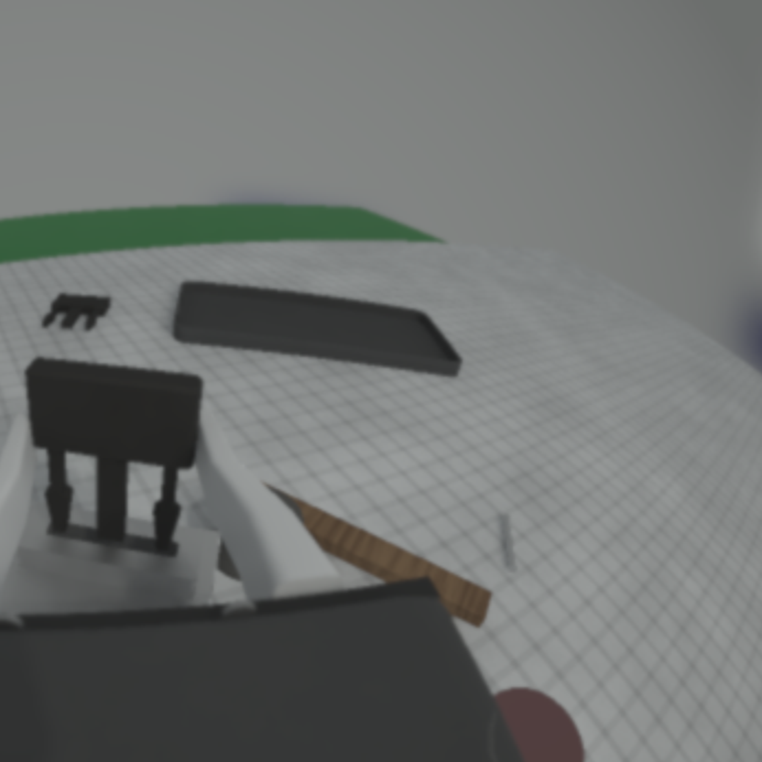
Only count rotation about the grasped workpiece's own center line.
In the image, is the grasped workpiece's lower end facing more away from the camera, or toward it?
away
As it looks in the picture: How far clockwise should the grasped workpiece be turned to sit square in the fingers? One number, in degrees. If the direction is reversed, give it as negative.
-15.3
